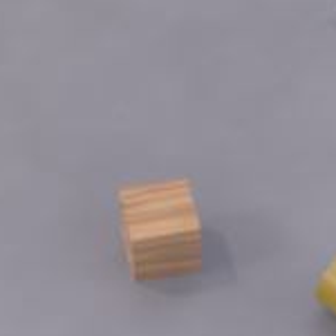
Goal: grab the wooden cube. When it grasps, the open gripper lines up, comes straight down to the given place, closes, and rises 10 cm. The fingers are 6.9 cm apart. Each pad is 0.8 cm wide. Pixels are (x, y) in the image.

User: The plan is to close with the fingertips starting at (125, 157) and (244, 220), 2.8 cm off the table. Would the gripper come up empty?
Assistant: Yes.
